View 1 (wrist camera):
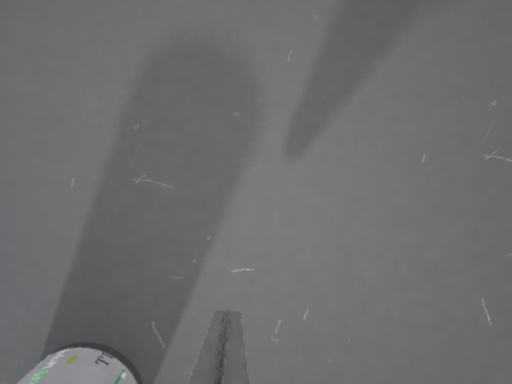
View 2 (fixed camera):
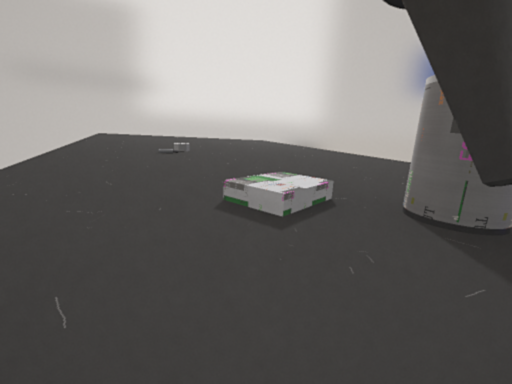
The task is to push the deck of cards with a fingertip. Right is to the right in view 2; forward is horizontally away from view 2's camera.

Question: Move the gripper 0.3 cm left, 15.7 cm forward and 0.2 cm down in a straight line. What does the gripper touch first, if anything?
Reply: Nothing
